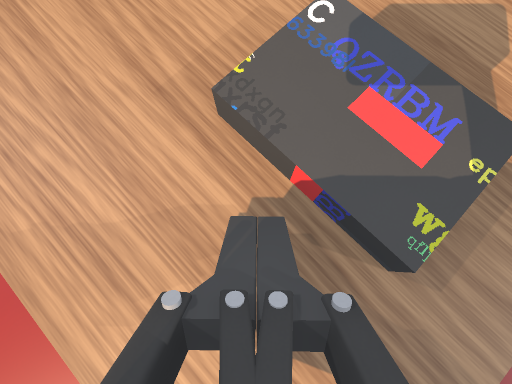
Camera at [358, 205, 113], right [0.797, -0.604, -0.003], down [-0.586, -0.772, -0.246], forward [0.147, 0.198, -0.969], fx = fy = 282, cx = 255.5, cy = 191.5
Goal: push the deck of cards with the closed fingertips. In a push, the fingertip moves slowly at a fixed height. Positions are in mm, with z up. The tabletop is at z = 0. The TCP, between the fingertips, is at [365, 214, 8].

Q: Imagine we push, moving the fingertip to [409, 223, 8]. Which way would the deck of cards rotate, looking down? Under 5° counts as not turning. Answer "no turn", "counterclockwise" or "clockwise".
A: no turn

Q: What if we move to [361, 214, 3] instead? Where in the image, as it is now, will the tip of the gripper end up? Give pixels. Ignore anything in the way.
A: [248, 238]

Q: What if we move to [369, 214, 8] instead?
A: [265, 223]
